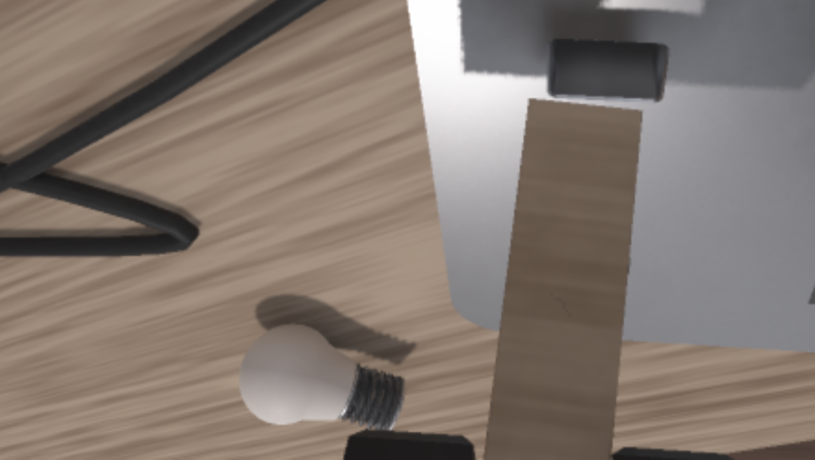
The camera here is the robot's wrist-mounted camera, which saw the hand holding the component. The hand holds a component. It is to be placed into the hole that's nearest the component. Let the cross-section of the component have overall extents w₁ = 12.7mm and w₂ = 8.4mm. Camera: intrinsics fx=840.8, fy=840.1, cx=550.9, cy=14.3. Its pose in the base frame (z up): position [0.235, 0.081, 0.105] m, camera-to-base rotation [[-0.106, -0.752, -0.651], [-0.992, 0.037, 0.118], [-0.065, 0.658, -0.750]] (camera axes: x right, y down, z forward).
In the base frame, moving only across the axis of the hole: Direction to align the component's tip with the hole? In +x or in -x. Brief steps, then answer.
Move right ≈ 2.3 mm, along [-0.09, -1.00, 0.00]
Move away from the camera ≈ 0.7 mm, along [-1.00, 0.09, 0.00]
x: 2.3 × -0.09 + 0.7 × -1.0 = -0.9 mm
=> -x
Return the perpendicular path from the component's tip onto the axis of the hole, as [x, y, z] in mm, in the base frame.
[-0.9, -2.2, 0.0]
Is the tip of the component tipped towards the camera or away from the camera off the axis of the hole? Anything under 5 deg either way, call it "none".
towards
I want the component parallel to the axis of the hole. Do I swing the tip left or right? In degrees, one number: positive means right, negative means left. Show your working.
Tip at (585, 109)
30 mm back along its center line: (555, 389)
If it were straight, that would be at (574, 362)
The difference has a component of 21.8 px left
At about 10.29 px/mm, that's 21.8 / 10.29 = 2.1 mm
Its rear end leans asin(2.1 / 30) = 4° that way, so its tip points right
=> -4
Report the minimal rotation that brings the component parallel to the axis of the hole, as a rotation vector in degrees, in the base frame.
[7, 33, 0]
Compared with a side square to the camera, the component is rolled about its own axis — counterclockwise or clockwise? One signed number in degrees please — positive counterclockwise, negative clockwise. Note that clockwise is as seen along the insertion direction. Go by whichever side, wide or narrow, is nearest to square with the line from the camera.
2
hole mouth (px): (606, 71)
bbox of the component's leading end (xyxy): [528, 97, 643, 120]
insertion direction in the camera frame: [0.06, -0.66, 0.75]
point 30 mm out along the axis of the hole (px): (601, 295)
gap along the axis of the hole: 6.9 mm
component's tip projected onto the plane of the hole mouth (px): (587, 67)
